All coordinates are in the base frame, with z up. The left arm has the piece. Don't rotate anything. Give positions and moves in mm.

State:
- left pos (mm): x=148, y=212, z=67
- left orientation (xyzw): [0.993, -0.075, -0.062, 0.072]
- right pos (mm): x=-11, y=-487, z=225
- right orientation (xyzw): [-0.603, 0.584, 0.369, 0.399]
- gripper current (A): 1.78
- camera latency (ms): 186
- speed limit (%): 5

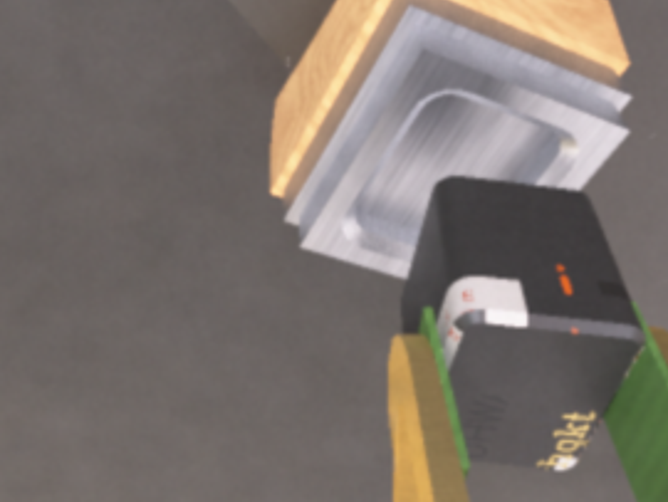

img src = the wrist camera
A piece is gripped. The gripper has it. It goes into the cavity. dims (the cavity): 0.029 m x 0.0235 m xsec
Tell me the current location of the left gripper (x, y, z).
x=148, y=212, z=67

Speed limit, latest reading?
5%
